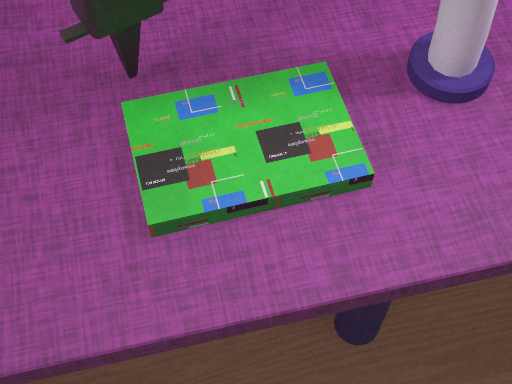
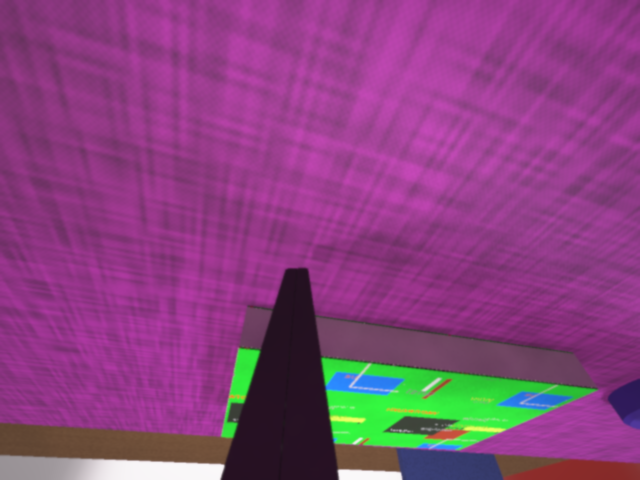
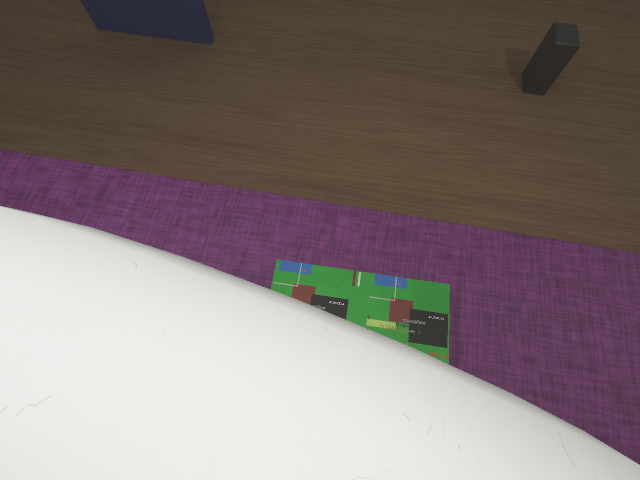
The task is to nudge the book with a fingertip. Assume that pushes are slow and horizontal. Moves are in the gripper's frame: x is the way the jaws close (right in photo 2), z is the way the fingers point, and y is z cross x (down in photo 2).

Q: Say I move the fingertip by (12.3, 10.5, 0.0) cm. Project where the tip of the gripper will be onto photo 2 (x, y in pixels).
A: (498, 373)

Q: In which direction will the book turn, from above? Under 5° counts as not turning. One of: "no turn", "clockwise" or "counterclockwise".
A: clockwise

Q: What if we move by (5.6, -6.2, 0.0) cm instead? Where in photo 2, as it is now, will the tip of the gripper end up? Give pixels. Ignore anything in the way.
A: (488, 108)
